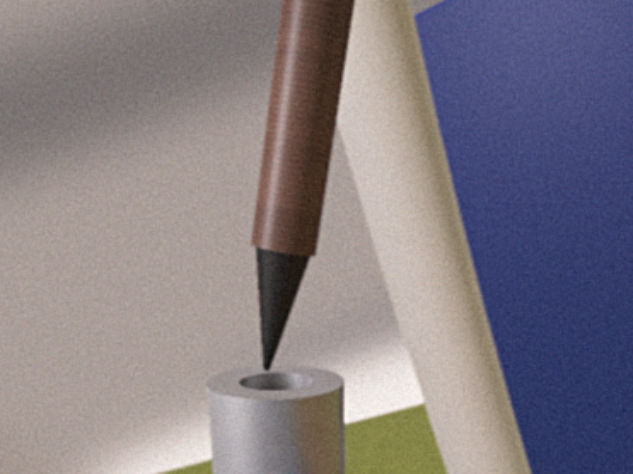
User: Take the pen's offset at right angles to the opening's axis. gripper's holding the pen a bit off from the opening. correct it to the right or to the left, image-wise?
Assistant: to the right

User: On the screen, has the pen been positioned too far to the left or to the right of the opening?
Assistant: It has been positioned too far to the left.

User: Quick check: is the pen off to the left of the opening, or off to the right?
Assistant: It's off to the left.

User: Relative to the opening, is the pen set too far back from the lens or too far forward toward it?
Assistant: Too far forward toward the lens, 1.6 mm.

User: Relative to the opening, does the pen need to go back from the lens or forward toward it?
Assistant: Back from the lens, 1.6 mm.

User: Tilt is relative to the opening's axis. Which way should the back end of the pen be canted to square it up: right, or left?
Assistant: It should be canted left.

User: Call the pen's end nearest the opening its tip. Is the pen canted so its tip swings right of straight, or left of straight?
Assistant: Left
